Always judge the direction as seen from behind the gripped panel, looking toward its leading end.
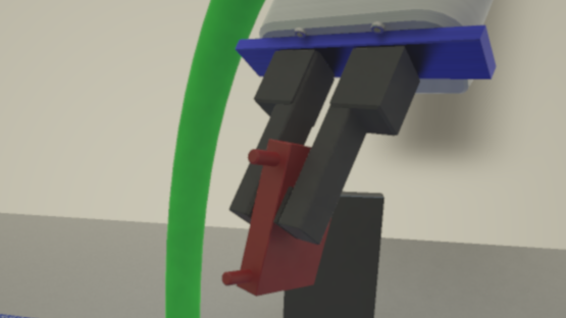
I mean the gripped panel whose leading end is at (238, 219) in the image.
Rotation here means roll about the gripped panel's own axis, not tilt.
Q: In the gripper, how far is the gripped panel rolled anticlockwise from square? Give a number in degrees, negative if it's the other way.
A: 4
